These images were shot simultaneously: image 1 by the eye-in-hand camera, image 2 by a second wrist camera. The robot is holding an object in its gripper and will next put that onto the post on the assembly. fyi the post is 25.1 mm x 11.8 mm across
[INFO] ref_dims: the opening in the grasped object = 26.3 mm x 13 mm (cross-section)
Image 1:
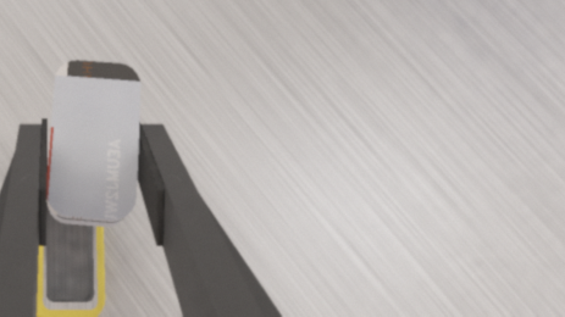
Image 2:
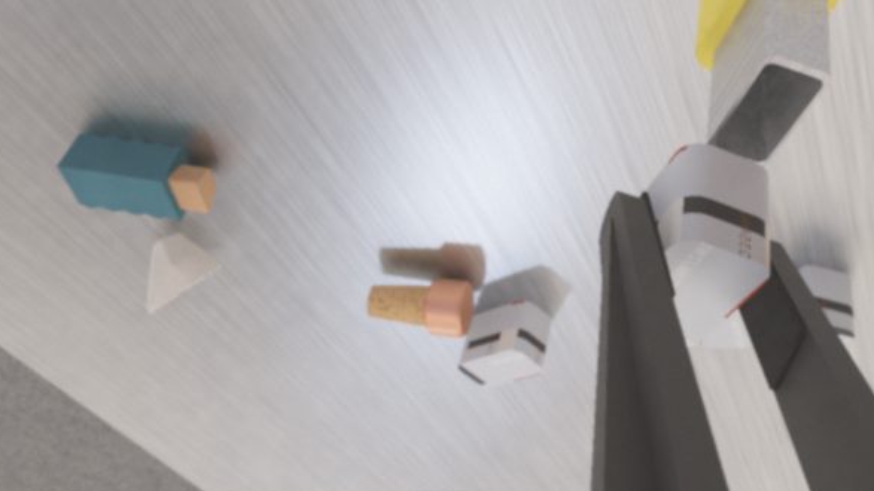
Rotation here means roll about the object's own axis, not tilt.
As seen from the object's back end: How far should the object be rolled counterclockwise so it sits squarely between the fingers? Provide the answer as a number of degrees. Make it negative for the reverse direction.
5

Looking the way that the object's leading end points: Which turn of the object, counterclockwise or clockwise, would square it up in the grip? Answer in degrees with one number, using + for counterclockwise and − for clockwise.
5

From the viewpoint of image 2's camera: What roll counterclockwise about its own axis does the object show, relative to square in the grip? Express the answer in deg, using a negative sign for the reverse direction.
-5

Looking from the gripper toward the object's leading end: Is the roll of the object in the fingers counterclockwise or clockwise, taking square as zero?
clockwise
